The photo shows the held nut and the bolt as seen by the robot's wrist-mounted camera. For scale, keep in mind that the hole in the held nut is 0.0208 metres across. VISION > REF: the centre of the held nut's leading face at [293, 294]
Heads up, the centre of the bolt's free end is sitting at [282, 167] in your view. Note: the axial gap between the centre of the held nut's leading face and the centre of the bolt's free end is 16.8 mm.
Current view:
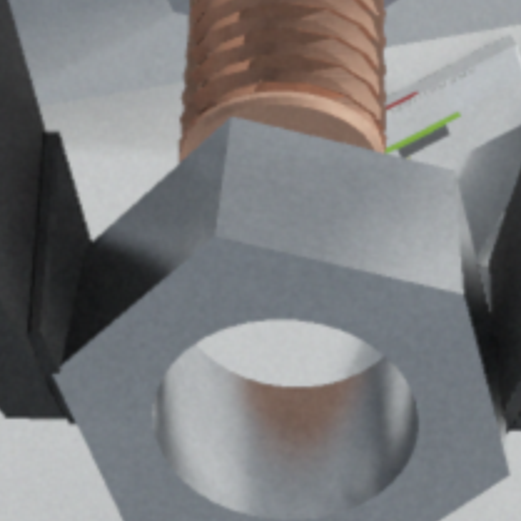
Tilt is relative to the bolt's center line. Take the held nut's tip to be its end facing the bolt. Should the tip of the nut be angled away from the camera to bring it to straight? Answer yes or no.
no
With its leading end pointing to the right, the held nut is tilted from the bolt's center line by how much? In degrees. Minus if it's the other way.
1
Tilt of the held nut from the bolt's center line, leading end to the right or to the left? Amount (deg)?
Right, 1°
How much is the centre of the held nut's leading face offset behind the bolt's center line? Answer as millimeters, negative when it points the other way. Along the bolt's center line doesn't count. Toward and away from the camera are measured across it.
-4
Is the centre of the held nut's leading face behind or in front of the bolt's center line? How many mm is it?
In front, 4 mm
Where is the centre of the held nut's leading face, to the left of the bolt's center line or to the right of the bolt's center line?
Right
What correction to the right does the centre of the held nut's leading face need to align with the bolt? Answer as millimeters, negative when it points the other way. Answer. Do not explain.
-1
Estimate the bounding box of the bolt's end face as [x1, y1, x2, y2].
[186, 105, 377, 223]
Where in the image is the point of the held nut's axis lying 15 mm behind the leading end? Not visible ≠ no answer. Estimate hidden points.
[286, 408]
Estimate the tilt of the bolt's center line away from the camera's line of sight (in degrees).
52°
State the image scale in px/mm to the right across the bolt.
10.6
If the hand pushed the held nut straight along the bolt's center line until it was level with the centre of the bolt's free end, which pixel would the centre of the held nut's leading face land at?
[297, 142]
